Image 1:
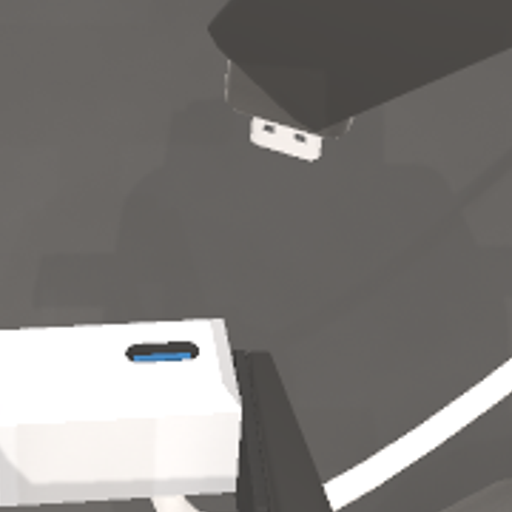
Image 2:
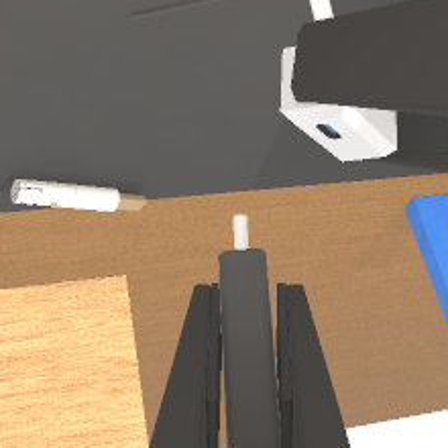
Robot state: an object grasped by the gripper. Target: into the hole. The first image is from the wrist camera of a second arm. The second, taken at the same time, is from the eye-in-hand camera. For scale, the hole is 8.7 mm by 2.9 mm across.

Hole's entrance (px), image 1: (162, 351)
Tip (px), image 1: (284, 146)
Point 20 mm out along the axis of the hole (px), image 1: (167, 220)
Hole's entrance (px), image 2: (328, 131)
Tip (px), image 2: (240, 221)
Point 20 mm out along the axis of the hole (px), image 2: (327, 231)
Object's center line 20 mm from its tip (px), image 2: (247, 338)
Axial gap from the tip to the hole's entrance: 21.1 mm
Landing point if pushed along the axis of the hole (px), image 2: (246, 112)
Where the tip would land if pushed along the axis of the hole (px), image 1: (271, 280)
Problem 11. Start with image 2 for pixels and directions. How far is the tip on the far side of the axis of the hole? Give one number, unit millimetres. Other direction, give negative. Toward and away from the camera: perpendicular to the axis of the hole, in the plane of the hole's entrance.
-8.6
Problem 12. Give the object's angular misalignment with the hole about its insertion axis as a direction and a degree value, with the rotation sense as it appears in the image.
clockwise 28 deg
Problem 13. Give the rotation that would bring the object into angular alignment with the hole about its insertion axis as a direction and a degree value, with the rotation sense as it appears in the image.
anticlockwise 28 deg
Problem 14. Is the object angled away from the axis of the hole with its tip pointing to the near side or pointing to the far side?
Far side
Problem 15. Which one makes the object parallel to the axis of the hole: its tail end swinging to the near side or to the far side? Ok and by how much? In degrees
3° to the far side
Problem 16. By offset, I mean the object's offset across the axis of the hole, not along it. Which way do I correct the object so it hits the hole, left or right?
right
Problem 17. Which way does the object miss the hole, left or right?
left
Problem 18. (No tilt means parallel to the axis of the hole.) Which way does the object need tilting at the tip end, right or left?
Right
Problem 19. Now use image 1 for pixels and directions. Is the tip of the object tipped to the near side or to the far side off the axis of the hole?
Far side
